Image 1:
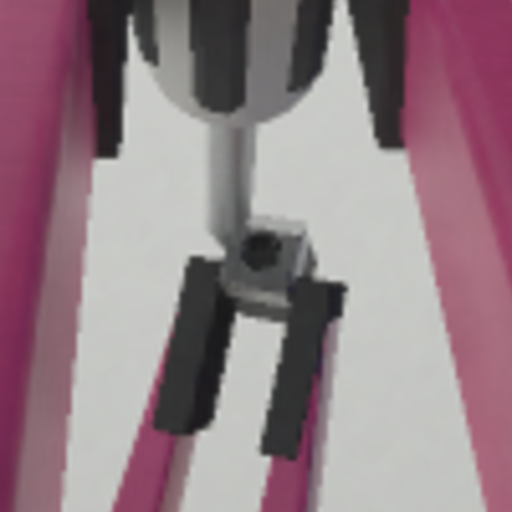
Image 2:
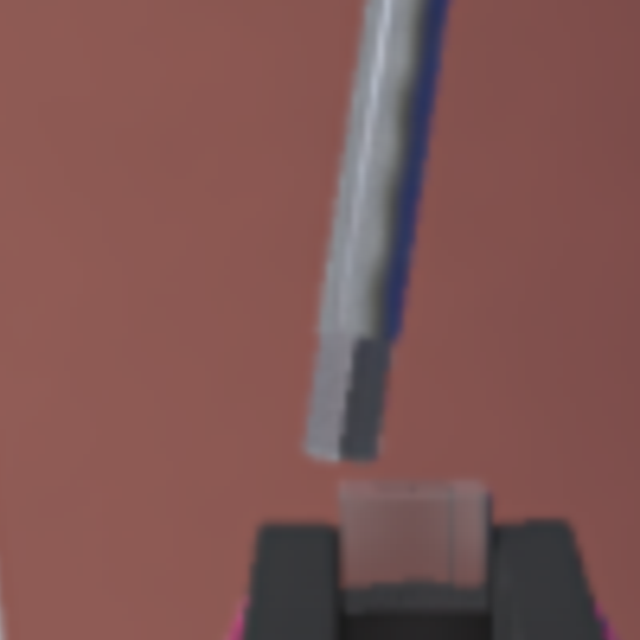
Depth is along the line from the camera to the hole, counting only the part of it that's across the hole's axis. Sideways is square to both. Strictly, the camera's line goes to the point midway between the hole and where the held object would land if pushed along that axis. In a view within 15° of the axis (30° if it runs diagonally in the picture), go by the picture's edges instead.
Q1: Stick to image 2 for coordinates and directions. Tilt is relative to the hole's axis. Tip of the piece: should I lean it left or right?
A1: Right.

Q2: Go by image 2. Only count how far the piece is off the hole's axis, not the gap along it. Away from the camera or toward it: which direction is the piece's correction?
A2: Toward the camera.

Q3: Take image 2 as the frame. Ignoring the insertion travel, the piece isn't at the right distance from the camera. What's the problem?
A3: It's too far from the camera.

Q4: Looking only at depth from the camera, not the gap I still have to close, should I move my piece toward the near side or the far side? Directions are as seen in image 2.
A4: Toward the near side.

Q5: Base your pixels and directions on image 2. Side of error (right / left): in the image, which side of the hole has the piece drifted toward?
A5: Left

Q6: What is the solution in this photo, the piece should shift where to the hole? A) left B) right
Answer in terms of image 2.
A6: B
